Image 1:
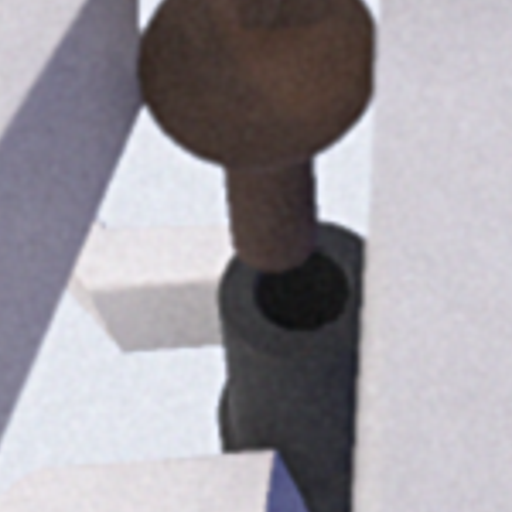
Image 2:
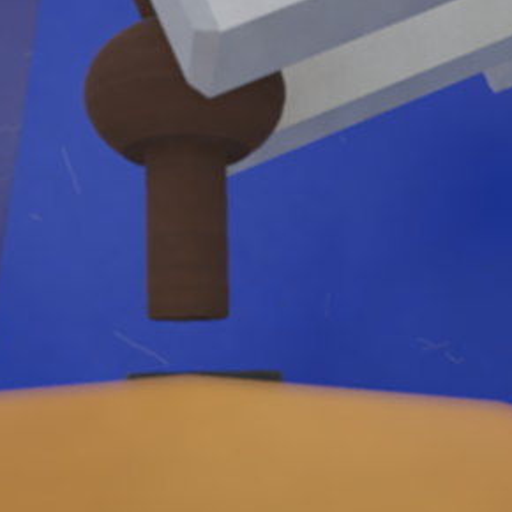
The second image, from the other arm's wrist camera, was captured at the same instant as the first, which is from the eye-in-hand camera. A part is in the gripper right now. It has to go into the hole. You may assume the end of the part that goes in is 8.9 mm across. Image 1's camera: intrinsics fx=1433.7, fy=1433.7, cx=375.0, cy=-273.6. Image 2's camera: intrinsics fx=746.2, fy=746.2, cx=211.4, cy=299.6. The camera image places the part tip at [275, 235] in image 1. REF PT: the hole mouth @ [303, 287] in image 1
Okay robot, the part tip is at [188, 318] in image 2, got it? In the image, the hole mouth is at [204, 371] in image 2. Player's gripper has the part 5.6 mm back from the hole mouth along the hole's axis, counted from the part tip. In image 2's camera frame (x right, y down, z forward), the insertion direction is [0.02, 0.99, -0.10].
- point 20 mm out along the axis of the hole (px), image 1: [293, 148]
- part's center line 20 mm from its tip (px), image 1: [263, 91]
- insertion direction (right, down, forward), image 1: [0.02, 0.85, 0.53]
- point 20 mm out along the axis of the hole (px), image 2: [201, 192]
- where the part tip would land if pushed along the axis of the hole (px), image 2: [188, 371]
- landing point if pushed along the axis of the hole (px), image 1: [278, 272]
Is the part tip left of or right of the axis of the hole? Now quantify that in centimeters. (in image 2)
0.16 cm left
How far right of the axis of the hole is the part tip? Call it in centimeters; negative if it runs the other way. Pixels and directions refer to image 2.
-0.16
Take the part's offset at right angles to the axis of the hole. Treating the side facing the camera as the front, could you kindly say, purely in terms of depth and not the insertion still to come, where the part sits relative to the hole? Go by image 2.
In front of it
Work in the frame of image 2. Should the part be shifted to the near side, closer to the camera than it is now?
No
